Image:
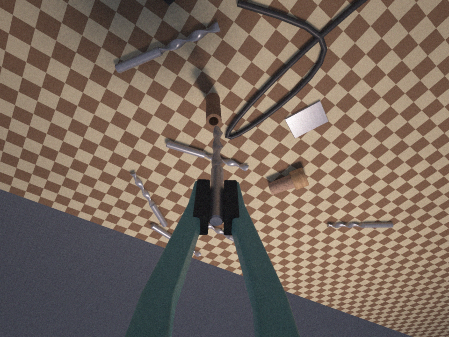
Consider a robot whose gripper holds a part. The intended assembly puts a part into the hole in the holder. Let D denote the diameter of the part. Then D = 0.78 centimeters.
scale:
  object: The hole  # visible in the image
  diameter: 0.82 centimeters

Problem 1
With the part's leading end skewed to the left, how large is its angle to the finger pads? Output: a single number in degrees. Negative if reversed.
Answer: 0
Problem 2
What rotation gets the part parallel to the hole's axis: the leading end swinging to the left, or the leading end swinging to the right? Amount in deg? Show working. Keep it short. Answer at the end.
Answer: Leading end at (218,129)
50 mm back along its center line: (217,166)
If it were straight, that would be at (220,168)
The difference has a component of 3.1 px to the left
At about 1.57 px/mm, that's 3.1 / 1.57 = 2.0 mm
Its tail end leans asin(2.0 / 50) = 2° that way, so its leading end points to the right
Answer: 2° left
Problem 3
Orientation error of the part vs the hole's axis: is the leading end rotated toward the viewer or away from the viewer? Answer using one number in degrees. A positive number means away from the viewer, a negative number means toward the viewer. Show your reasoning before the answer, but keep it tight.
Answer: If it were straight, the part would be seen about 30° from end-on
It's seen about 28° from end-on
Its tail end leans 30 - 28 = 2° toward the viewer, so its leading end points away from the viewer
Answer: 2
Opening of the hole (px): (213,121)
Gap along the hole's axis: 18.0 mm
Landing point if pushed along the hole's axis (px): (217,118)
